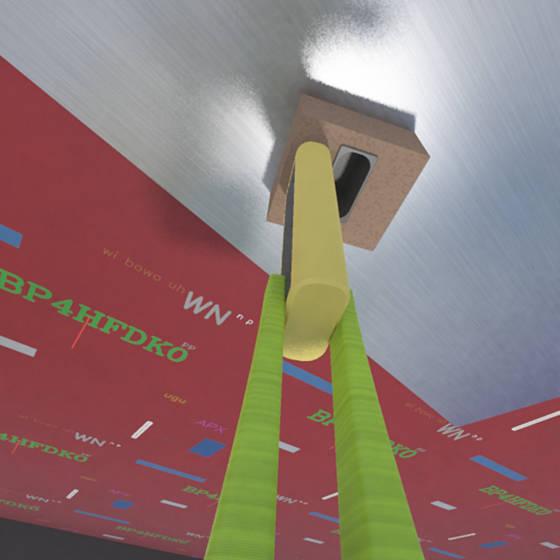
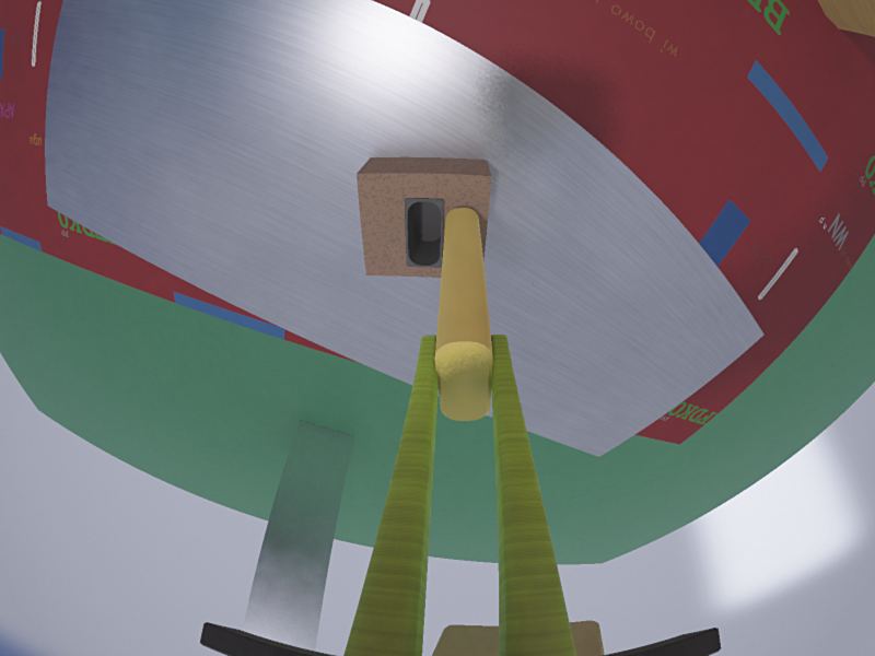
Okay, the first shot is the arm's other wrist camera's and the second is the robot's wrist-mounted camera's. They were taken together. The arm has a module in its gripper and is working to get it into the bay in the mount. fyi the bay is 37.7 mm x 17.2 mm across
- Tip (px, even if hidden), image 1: [306, 177]
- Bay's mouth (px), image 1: [343, 187]
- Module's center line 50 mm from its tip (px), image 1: [308, 235]
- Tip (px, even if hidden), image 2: [463, 240]
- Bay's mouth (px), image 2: [424, 235]
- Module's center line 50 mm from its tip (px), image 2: [464, 296]
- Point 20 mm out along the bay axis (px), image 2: [420, 253]
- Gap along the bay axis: 3.1 mm
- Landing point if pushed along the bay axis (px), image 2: [462, 237]
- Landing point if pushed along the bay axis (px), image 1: [306, 175]

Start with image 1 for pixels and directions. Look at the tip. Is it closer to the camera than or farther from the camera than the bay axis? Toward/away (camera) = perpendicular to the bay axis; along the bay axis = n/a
Closer

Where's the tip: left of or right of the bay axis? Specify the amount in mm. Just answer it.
Left, 17.8 mm

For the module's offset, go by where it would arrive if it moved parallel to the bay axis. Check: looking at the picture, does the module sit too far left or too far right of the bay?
Too far left

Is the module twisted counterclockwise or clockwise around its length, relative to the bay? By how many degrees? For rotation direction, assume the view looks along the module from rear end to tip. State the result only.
Counterclockwise, 5°

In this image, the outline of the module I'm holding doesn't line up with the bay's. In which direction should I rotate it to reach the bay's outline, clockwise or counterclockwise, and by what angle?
Clockwise, 5°.

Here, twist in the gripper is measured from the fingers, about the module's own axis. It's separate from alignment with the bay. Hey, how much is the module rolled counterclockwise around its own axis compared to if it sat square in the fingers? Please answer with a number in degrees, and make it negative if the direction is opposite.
1

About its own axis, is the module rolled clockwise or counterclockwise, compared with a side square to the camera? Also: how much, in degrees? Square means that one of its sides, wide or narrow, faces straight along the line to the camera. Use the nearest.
Clockwise, 15°

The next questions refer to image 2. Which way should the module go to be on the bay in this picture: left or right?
left
